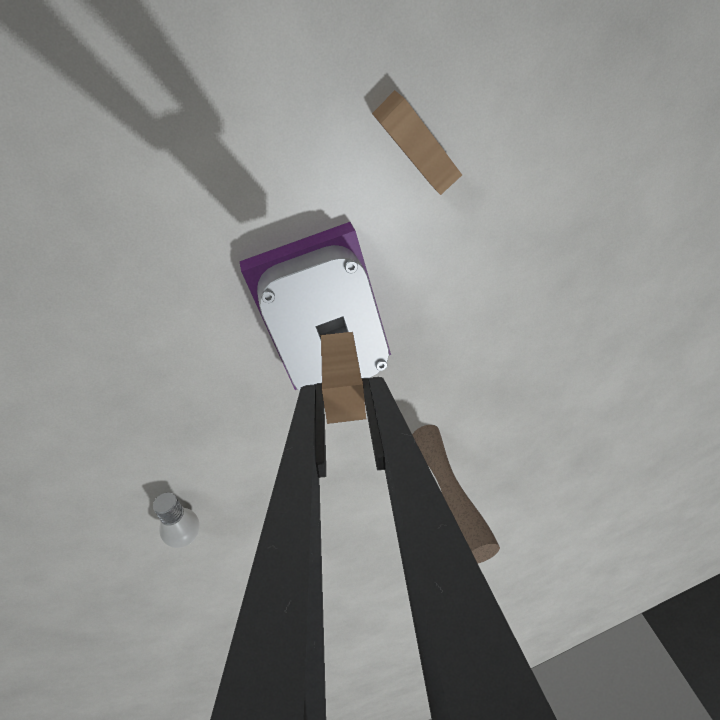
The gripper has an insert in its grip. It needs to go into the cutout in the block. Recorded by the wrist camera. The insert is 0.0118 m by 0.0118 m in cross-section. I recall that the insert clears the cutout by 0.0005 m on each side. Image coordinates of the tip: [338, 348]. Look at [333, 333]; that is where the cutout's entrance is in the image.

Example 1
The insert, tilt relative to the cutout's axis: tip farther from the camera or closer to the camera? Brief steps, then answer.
Tip at [338, 348]
30 mm back along its center line: [342, 386]
If it were straight, that would be at [357, 397]
The difference has a component of 14.3 px closer to the camera
At about 2.46 px/mm, that's 14.3 / 2.46 = 5.8 mm
Its tail end leans asin(5.8 / 30) = 11° that way, so its tip points farther from the camera
Answer: Farther

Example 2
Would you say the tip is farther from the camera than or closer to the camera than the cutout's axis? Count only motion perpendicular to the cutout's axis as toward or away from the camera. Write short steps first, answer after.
Tip at [338, 348], cutout at [333, 333]
Gap along the axis ≈ 35.7 mm
Pushed straight in, it lands at [321, 304]
Its miss has a component of 31.2 px closer to the camera
Scale that way ≈ 1.99 px/mm
Offset = 31.2 / 1.99 = 15.7 mm
Answer: Closer

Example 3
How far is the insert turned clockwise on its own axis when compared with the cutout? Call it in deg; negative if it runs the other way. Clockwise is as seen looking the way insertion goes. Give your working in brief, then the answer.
Across its tip, its midline runs from [322, 350] to [354, 346]
Matched to the cutout, that would run from [323, 353] to [354, 343]
So it's rolled about 12° clockwise
Answer: 12

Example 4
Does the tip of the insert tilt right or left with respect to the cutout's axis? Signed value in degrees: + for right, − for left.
6
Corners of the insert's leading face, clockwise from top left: [320, 335], [353, 331], [356, 360], [324, 364]
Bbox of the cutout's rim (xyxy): [315, 316, 351, 349]
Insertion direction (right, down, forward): [-0.22, -0.53, 0.82]
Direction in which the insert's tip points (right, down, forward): [-0.07, -0.40, 0.91]
